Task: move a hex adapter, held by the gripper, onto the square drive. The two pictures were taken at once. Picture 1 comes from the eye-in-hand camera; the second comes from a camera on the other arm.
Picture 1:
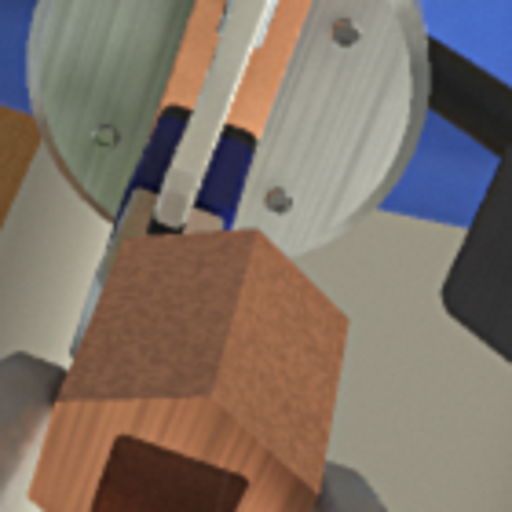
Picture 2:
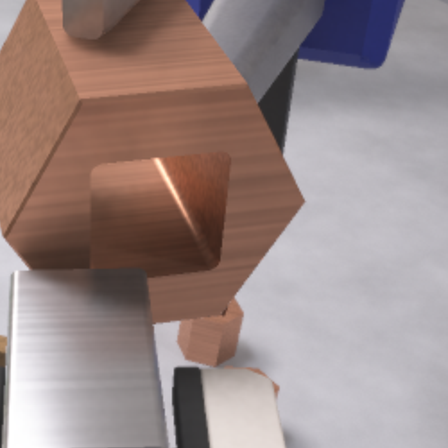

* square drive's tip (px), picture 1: (130, 338)
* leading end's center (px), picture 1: (218, 325)
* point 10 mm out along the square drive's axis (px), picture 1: (112, 386)
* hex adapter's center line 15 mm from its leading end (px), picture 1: (190, 419)
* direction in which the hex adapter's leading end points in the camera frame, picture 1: [0.17, -0.54, 0.83]
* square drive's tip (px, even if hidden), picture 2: (78, 315)
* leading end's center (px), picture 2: (158, 220)
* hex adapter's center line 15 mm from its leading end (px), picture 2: (122, 143)
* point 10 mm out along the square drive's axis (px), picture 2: (76, 255)
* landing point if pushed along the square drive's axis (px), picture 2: (161, 239)
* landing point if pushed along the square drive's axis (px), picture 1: (222, 311)

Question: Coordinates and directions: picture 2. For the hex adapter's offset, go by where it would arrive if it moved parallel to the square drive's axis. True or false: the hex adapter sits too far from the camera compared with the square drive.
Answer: False

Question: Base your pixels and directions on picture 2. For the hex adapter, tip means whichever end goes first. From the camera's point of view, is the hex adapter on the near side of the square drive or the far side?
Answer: The near side.

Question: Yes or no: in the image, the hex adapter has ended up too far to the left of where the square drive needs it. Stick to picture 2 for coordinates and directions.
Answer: No

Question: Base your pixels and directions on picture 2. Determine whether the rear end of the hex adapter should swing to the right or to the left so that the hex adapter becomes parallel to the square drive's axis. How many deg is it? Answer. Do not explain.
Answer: 10 degrees right

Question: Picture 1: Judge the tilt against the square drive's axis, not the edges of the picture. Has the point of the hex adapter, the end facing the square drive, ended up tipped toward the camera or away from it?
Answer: Toward the camera

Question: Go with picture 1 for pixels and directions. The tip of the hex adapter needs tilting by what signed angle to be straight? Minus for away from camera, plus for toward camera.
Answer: -10°
